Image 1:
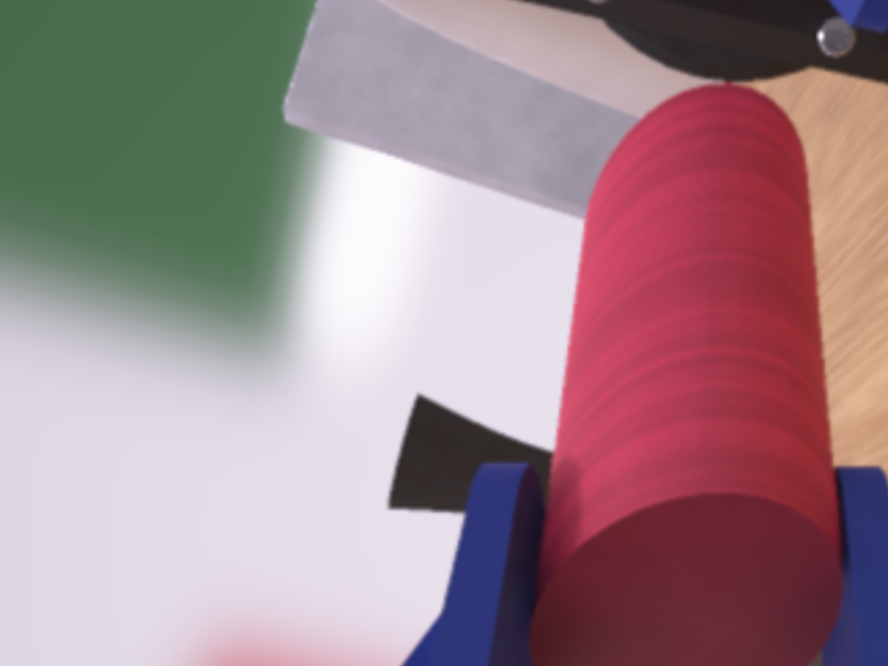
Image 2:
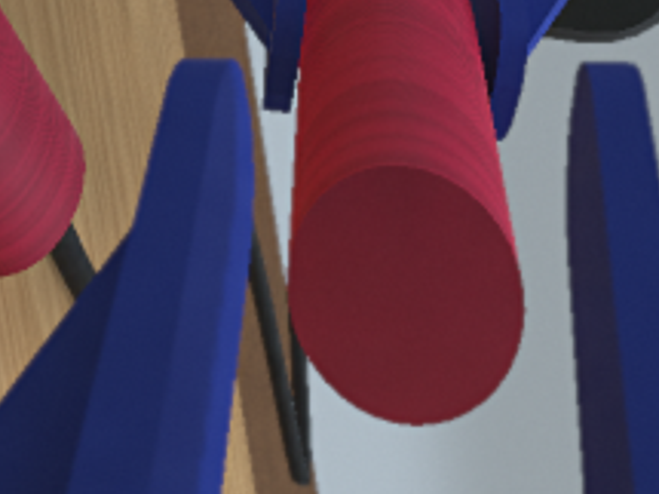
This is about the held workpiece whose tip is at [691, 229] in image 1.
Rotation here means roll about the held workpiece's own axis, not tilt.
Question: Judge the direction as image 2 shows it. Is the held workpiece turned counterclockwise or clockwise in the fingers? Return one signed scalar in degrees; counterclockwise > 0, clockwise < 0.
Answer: 20

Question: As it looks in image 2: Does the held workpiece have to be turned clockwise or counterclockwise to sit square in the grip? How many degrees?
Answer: clockwise, 20 degrees
